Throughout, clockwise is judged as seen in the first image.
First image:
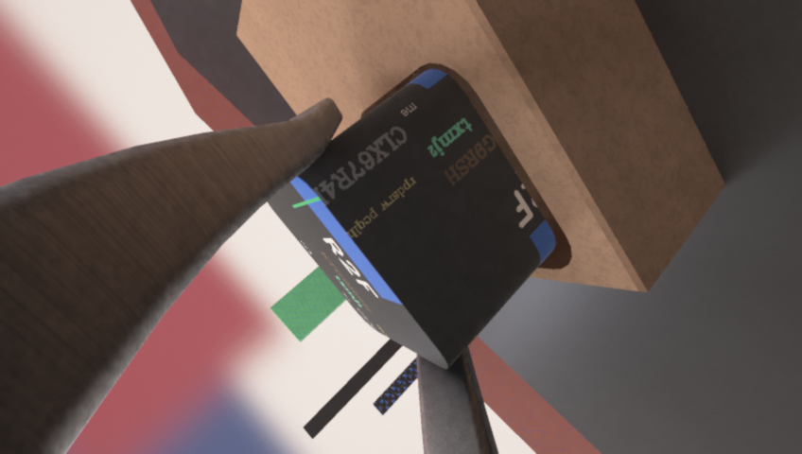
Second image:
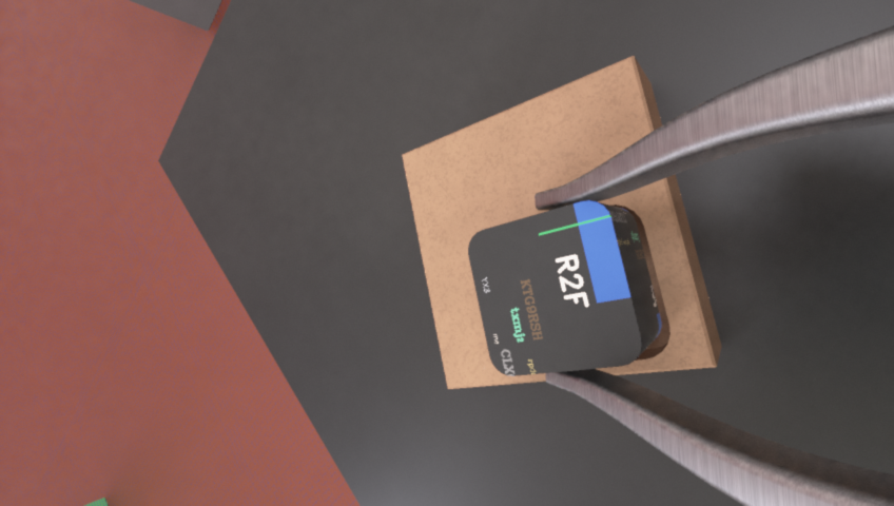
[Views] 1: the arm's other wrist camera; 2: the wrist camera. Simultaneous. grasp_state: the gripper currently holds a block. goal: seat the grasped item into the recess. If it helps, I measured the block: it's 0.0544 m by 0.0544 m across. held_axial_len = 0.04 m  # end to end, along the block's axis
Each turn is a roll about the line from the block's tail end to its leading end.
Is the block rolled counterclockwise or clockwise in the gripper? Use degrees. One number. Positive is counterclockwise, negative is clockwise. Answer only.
10
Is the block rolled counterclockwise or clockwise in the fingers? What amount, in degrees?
counterclockwise, 10°
